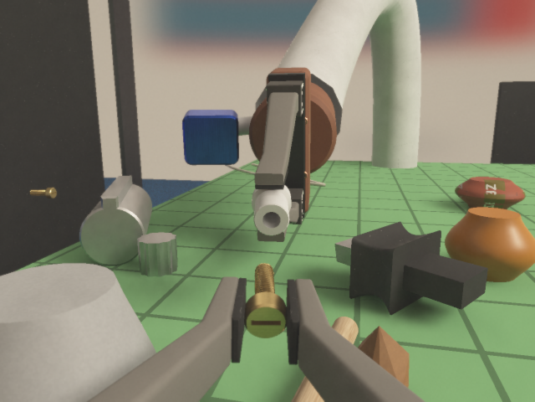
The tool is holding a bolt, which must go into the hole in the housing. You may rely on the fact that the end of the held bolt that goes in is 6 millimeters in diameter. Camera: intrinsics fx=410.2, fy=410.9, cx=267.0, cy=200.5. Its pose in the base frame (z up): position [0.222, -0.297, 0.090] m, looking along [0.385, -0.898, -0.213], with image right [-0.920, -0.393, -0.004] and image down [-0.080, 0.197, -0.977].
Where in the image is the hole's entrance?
(271, 220)

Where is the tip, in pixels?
(264, 270)

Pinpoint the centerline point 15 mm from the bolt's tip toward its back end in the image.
(265, 299)

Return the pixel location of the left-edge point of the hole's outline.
(262, 220)

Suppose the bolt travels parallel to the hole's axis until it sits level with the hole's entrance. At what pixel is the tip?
(265, 224)

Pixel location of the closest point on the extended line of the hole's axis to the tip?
(271, 265)

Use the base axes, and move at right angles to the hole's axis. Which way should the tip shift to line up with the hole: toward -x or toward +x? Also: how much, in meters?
0.0023 m -x

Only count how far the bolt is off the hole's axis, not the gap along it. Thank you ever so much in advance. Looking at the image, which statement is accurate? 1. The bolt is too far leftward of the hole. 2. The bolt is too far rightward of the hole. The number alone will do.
1

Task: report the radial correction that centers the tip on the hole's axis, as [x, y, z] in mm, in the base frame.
[-2.3, -0.6, 2.0]

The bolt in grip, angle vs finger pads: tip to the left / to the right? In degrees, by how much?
2 degrees left

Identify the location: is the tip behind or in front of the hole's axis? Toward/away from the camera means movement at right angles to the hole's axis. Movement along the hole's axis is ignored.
behind

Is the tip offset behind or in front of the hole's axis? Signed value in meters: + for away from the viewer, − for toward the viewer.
0.0020

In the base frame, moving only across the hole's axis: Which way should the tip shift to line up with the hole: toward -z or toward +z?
+z

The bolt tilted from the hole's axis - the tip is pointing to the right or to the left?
left
